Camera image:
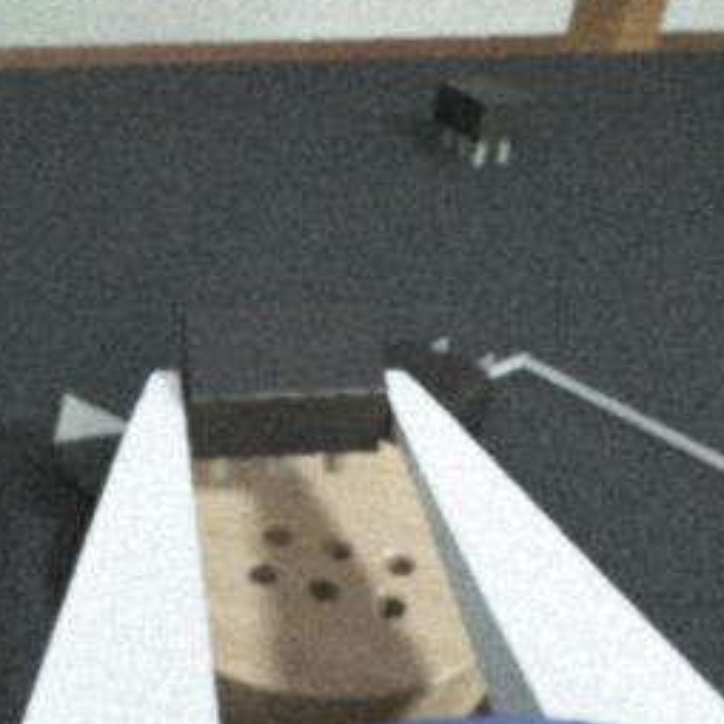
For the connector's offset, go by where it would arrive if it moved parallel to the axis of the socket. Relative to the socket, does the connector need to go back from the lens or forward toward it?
Forward toward the lens, 25 mm.
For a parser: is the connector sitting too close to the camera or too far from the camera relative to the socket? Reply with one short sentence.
It is too far from the camera.
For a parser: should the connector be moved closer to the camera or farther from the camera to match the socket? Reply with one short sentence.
It should be moved closer to the camera.
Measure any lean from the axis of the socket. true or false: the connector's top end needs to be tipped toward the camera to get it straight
false
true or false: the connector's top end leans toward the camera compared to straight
true
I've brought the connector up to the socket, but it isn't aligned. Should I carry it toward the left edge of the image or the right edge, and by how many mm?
The right edge, 14 mm
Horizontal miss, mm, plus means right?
-14 mm
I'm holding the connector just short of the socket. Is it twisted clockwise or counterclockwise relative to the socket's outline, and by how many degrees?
Counterclockwise, 21 degrees.
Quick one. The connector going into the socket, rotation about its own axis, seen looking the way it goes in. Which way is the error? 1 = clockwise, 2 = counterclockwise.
2
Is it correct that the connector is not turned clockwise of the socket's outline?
Yes
